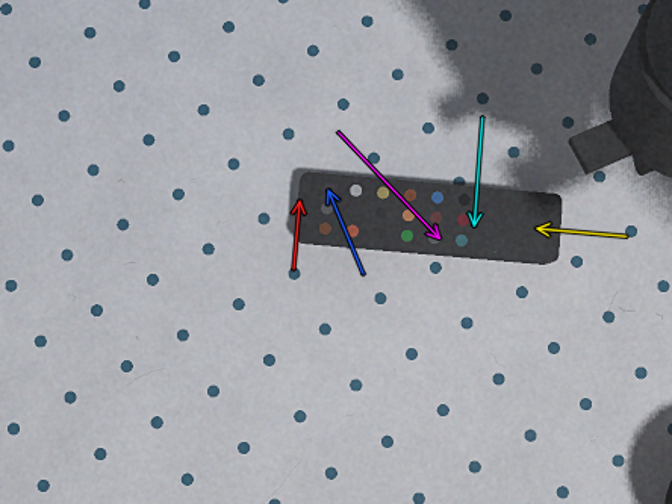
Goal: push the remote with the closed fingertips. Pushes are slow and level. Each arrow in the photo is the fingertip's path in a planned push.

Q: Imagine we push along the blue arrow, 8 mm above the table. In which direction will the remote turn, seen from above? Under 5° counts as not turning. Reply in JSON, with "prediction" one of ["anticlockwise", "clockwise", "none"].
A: {"prediction": "clockwise"}
